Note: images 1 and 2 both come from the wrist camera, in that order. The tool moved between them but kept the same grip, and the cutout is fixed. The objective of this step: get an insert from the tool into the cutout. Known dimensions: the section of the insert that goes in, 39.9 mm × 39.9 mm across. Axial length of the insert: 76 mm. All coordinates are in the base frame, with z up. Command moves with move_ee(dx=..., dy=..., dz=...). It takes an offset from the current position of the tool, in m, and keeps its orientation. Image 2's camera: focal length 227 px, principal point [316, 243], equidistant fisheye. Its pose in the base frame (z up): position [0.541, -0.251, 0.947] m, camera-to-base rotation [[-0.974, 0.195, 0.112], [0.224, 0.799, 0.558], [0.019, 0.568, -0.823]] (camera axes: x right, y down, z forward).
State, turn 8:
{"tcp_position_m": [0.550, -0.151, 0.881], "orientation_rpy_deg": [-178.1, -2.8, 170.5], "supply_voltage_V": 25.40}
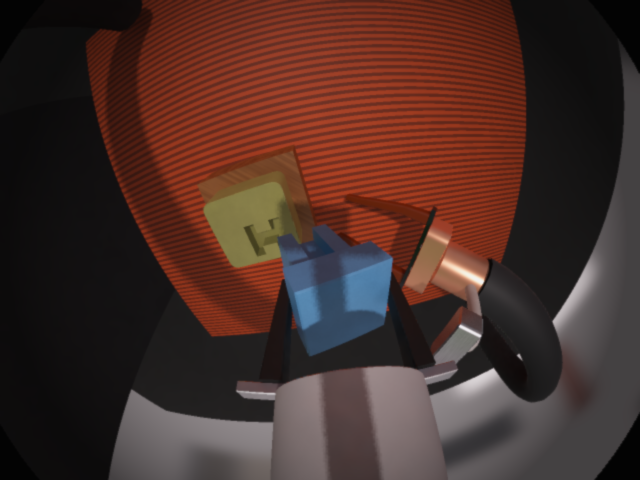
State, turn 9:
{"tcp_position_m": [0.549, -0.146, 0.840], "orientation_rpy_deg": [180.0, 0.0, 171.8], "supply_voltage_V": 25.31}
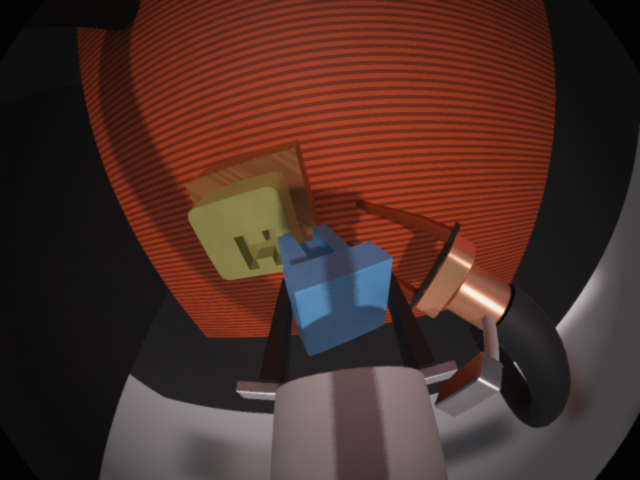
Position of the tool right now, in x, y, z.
[0.549, -0.146, 0.840]
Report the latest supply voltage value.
25.31 V
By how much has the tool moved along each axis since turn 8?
[-0.001, 0.005, -0.041]
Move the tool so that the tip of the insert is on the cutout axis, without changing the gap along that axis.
move_ee(dx=0.043, dy=0.002, dz=0.000)
